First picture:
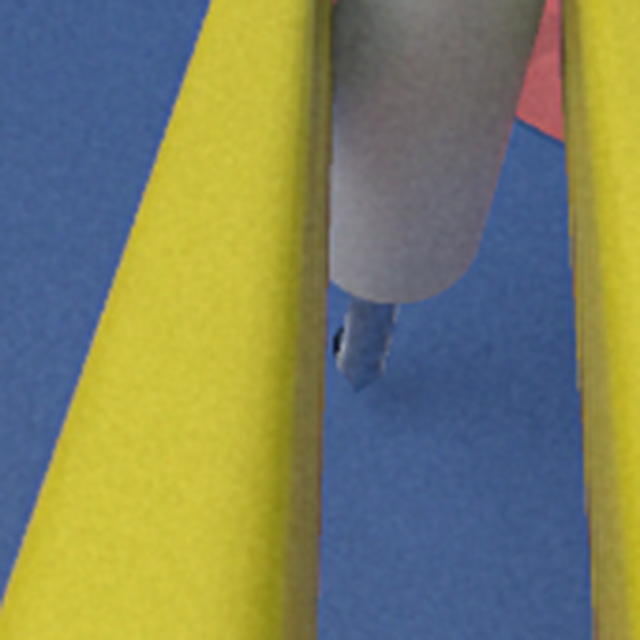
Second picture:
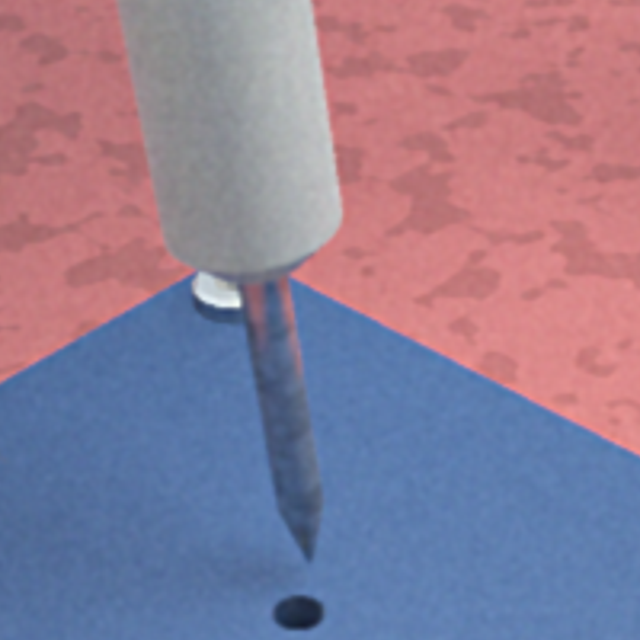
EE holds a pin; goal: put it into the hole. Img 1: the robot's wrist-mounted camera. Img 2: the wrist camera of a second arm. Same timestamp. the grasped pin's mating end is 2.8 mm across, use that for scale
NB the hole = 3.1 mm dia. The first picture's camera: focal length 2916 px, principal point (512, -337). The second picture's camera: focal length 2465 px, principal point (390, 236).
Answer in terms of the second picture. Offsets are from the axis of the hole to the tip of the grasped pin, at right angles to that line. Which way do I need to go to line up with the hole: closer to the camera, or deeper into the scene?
Closer to the camera.

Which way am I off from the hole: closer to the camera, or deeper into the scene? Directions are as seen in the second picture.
Deeper into the scene.

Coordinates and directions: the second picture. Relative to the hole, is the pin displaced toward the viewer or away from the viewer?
Away from the viewer

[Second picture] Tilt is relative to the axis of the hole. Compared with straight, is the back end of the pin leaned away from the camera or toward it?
Away from the camera

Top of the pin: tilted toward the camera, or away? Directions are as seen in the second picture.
Away

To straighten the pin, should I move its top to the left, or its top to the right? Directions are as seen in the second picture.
Top to the right

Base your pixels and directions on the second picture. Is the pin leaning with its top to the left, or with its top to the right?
Top to the left

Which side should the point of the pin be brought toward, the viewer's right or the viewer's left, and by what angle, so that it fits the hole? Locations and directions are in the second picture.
The viewer's left, 6°

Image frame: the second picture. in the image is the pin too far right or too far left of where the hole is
too far right
